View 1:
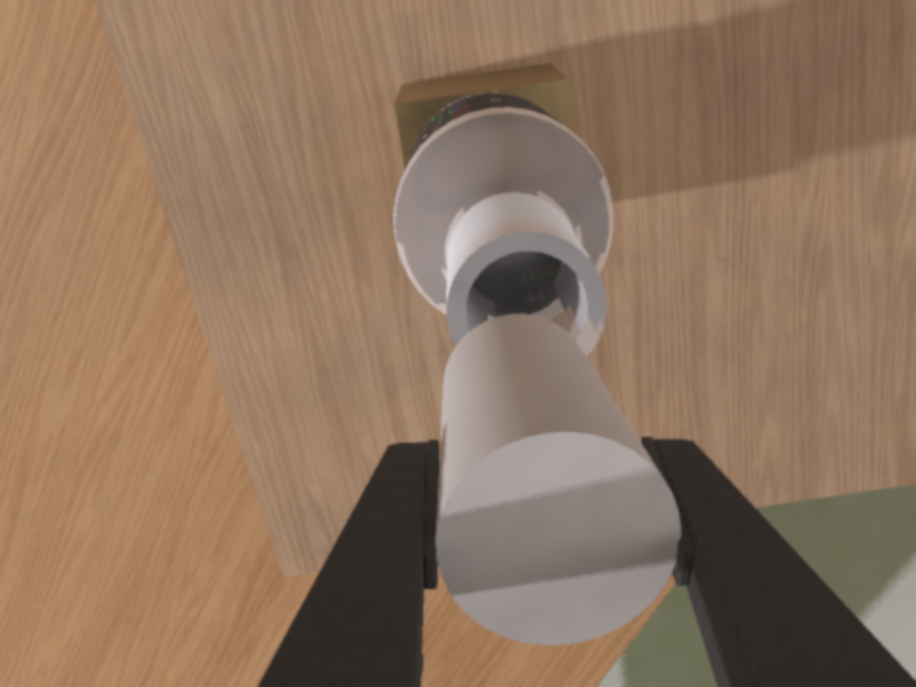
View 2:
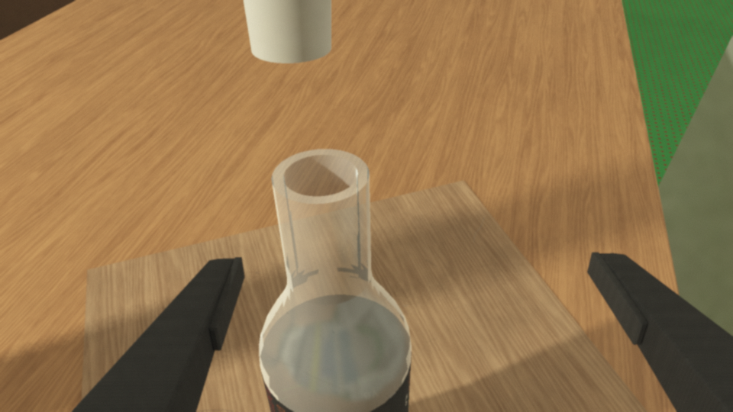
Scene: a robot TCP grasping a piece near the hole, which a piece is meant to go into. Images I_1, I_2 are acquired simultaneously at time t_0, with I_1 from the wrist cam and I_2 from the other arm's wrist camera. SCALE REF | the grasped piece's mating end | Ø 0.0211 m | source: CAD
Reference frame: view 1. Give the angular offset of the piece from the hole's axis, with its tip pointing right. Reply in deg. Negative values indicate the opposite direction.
-2
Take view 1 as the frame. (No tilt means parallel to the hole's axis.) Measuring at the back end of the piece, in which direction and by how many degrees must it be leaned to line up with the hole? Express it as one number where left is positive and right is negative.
+2°
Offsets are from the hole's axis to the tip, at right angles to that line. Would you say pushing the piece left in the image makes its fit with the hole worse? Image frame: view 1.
Yes
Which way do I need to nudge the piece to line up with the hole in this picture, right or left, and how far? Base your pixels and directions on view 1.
Right, 3.9 mm
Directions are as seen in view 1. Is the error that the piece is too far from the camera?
No
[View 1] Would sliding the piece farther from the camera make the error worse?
No
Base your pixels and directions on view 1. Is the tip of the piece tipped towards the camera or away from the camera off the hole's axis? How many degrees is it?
0°
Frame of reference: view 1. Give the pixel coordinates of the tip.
[516, 384]
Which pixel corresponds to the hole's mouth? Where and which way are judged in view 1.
[526, 310]
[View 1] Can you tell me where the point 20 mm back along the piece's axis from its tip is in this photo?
[533, 449]
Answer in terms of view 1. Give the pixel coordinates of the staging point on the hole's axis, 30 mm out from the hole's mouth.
[542, 372]
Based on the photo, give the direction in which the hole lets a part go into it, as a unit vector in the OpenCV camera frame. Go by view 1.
[0.00, -0.35, 0.94]
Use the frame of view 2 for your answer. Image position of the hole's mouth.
[320, 174]
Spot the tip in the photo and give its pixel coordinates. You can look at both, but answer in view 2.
[291, 48]
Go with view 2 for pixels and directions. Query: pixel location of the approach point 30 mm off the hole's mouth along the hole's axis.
[312, 78]
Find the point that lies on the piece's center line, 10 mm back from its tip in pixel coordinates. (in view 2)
[288, 7]
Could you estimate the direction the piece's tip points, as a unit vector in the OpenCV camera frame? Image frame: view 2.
[-0.01, 0.80, 0.59]
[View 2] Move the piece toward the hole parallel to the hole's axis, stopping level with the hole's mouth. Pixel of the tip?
[305, 173]
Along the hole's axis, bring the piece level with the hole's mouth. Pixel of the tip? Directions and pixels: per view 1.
[502, 303]
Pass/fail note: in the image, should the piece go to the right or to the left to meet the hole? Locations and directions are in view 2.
To the right
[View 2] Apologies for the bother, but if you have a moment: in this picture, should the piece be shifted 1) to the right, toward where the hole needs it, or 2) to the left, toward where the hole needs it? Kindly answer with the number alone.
1
